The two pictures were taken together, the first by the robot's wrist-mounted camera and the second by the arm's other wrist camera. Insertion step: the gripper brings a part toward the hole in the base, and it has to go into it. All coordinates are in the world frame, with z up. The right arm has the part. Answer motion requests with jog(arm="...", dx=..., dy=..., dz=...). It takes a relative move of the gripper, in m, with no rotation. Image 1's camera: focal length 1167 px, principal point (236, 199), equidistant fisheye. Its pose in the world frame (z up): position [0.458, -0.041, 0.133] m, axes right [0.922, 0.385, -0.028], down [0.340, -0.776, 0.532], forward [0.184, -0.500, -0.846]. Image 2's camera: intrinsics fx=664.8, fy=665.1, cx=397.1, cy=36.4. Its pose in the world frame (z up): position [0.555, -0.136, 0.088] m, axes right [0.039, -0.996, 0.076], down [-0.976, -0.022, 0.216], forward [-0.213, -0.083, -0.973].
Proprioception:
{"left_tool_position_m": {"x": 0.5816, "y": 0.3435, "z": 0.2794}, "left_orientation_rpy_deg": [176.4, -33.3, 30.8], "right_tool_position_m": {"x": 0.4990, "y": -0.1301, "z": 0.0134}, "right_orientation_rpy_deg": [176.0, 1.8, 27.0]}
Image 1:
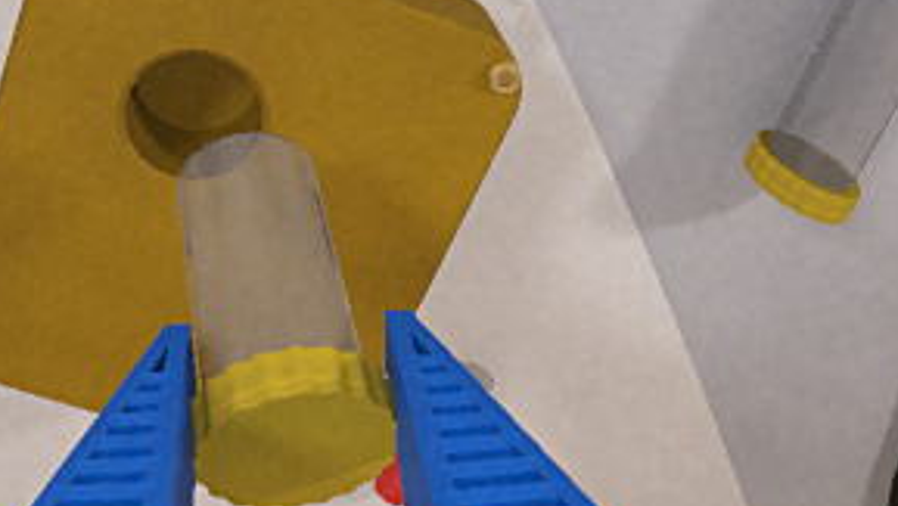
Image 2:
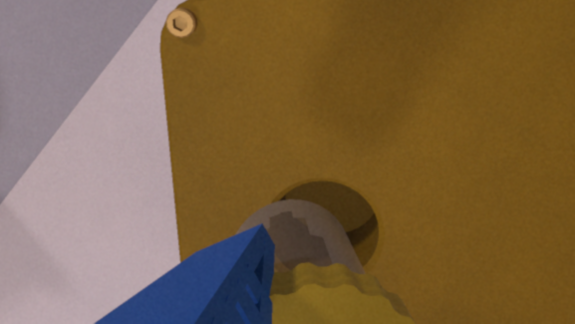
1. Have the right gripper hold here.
jog(arm="right", dx=0.0000, dy=0.0000, dz=0.0000)
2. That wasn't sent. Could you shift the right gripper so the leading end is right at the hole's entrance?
jog(arm="right", dx=-0.0080, dy=-0.0053, dz=-0.0226)
